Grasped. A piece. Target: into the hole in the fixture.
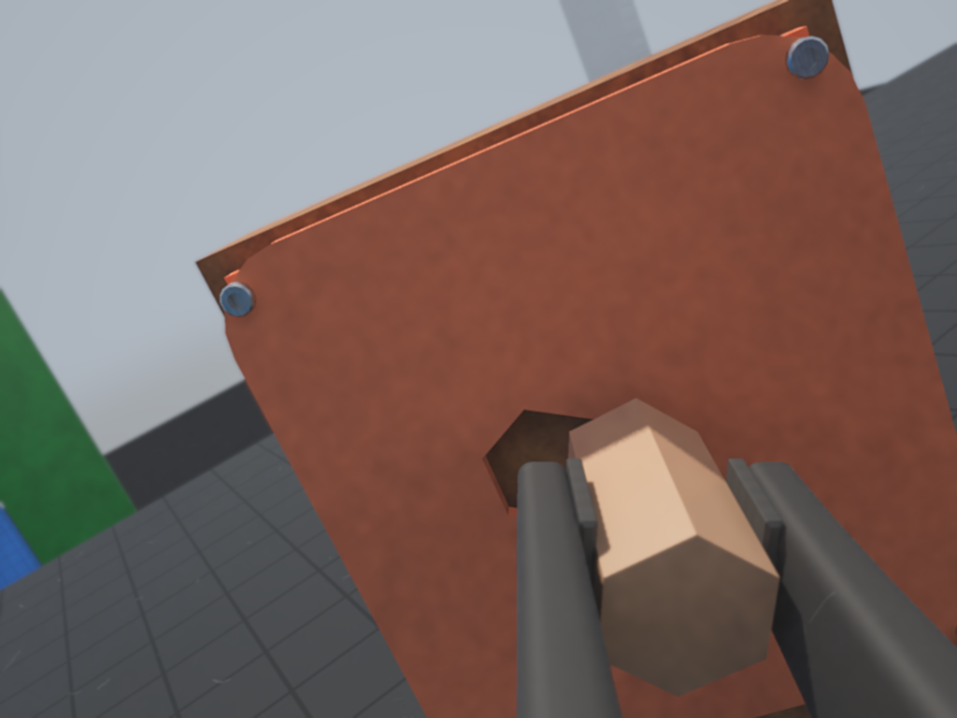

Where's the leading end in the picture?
[630, 464]
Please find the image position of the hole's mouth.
[549, 468]
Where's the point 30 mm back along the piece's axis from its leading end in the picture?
[678, 594]
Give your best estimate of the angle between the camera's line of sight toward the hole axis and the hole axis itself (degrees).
26°
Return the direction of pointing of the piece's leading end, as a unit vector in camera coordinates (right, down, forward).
[0.00, -0.37, 0.93]
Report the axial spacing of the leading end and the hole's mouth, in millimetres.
7.6 mm
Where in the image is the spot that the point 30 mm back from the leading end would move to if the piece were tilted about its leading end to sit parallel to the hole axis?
[657, 585]
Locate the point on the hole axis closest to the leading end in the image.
[550, 491]
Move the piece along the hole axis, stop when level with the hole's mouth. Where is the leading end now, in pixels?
[626, 442]
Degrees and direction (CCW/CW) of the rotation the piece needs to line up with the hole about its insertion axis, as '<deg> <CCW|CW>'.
23 CCW
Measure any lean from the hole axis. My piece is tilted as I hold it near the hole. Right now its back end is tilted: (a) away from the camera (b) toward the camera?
a
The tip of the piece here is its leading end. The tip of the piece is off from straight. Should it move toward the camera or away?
away
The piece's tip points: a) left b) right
a
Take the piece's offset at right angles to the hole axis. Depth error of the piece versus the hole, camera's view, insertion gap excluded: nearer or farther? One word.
nearer
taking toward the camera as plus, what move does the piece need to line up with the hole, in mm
-3.1 mm
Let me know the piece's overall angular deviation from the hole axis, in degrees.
5°
